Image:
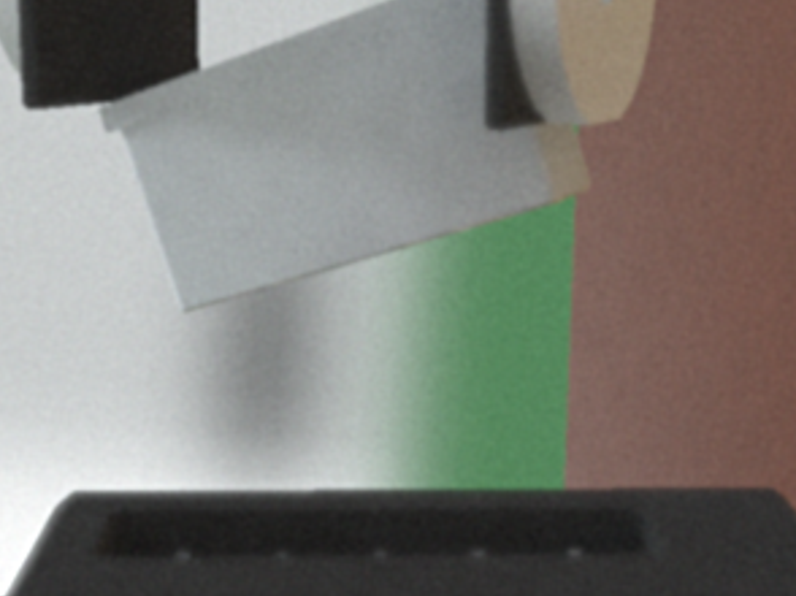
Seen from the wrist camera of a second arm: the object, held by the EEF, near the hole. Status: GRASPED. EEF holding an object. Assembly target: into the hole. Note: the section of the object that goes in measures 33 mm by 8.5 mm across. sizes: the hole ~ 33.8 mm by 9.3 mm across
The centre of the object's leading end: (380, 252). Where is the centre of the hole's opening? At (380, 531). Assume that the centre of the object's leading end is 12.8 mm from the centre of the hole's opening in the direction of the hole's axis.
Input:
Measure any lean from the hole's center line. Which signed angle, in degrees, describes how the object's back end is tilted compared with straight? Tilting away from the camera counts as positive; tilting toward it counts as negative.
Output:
+6.1°
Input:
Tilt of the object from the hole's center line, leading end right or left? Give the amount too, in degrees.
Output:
Right, 18.0 degrees
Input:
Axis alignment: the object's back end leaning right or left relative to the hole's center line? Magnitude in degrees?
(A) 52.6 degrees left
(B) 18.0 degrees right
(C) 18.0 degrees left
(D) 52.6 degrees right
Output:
C
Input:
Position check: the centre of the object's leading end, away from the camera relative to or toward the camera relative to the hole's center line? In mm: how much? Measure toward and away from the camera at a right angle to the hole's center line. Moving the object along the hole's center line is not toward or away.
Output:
Away, 29 mm
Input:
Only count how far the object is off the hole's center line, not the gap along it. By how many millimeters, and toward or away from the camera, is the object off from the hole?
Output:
29 mm away from the camera.
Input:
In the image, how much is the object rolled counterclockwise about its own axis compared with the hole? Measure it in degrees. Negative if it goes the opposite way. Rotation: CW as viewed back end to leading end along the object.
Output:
-26.5
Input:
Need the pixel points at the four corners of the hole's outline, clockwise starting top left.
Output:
(112, 510), (641, 507), (668, 554), (90, 558)
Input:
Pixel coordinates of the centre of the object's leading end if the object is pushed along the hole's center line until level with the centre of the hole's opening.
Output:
(380, 416)
